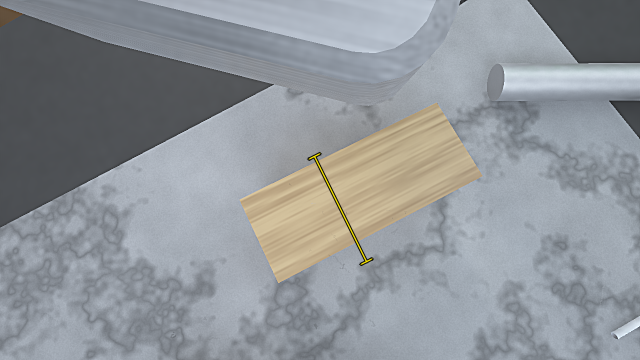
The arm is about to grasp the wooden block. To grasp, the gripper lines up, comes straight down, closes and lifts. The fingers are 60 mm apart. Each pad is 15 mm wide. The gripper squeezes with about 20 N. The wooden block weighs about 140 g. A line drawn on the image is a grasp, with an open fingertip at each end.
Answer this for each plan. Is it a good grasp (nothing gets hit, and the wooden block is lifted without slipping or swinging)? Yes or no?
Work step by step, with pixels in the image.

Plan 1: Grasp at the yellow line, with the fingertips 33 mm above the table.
Open fingertips: (314, 156) and (366, 261)
Way in: clear.
The fingers overlap it by 28 mm from their tips.
Width at the pads: 39 mm
Once gripped, the pads press on it head-on.
Weight: about 140 g
Center of mass: (355, 199), 10 mm horizontally from the middle of where it's gripped
The pads can hold that.
Answer: Yes
